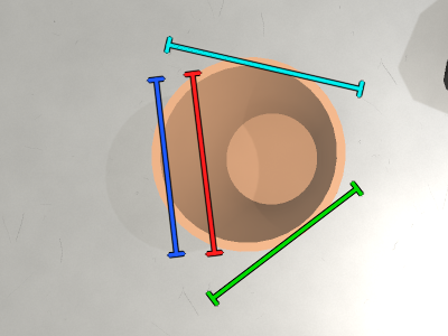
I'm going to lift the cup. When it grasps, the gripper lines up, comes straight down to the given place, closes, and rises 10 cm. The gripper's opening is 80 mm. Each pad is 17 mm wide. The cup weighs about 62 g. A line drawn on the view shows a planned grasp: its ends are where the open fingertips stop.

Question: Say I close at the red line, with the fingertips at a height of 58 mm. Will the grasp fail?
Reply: No.
